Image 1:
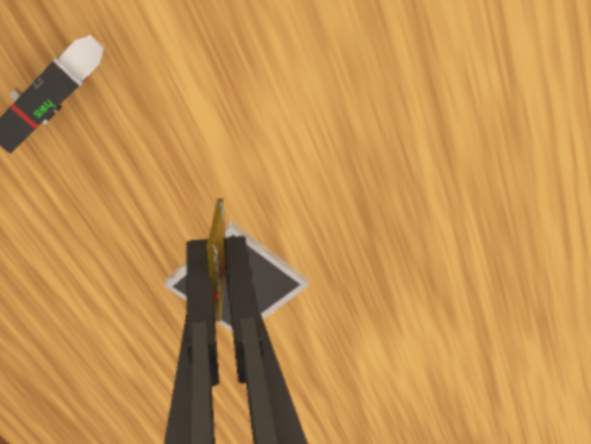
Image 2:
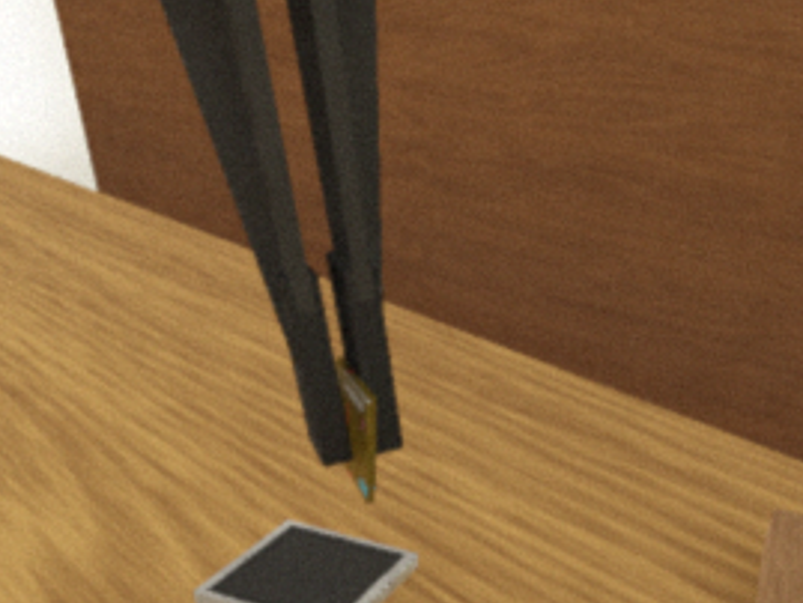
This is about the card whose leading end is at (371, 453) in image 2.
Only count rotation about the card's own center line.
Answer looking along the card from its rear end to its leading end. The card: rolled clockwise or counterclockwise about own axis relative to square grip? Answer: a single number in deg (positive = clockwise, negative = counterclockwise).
-11
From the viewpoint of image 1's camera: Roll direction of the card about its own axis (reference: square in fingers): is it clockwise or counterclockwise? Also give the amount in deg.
11 degrees clockwise
